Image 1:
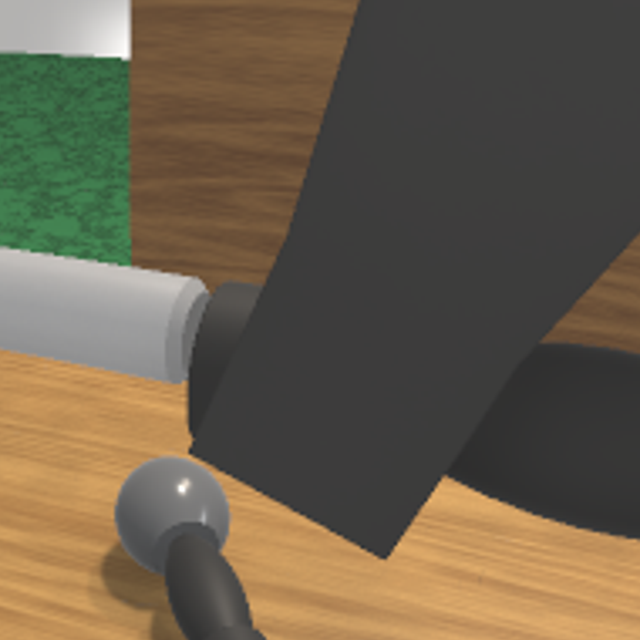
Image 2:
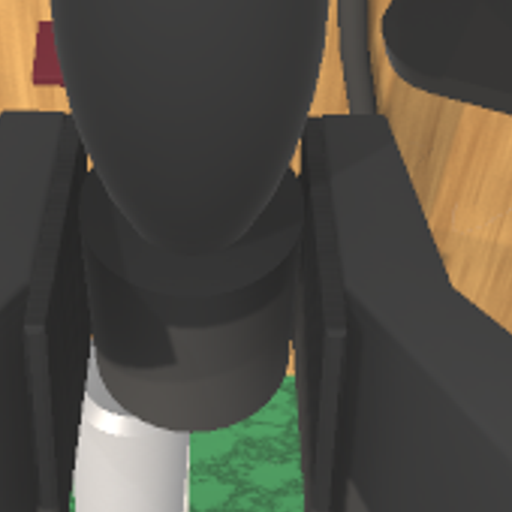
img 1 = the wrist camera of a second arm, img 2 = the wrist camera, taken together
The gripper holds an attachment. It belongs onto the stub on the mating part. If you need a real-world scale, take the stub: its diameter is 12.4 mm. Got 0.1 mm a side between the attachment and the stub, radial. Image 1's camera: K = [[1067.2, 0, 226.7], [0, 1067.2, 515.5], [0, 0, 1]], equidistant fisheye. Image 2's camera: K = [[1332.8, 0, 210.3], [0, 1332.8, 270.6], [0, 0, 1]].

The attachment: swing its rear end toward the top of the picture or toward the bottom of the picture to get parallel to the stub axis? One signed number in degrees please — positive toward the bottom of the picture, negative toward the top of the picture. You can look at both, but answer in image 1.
1
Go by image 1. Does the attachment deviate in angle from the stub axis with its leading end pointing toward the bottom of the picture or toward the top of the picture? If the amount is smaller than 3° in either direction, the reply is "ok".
ok
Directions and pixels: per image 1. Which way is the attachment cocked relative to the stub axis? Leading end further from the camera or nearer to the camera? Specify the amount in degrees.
nearer, 3°
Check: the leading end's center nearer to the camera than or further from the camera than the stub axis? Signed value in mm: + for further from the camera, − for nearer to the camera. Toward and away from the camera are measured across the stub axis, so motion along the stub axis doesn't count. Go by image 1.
-4.9
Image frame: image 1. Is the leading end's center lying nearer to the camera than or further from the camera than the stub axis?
nearer
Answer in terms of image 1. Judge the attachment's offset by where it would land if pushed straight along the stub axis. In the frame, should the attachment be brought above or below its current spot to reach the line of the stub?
Above
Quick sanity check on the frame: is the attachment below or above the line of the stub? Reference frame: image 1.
Below
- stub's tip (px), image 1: [198, 333]
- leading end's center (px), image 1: [214, 363]
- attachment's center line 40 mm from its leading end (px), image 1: [584, 435]
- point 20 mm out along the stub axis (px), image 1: [368, 367]
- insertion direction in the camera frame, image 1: [-0.93, -0.23, 0.28]
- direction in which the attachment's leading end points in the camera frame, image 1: [-0.95, -0.21, 0.24]
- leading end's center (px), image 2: [192, 348]
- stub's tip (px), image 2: [131, 373]
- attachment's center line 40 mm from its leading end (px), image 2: [190, 43]
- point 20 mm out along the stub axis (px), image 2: [133, 250]
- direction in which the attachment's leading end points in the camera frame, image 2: [-0.01, 0.58, 0.81]
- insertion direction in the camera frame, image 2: [-0.06, 0.58, 0.81]
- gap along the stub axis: 4.3 mm
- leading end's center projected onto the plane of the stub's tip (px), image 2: [190, 372]
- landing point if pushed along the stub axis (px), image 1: [177, 356]
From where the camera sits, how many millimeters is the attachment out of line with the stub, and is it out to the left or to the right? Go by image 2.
5.7 mm, to the right
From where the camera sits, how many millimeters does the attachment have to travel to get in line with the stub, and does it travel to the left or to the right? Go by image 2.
5.7 mm, to the left
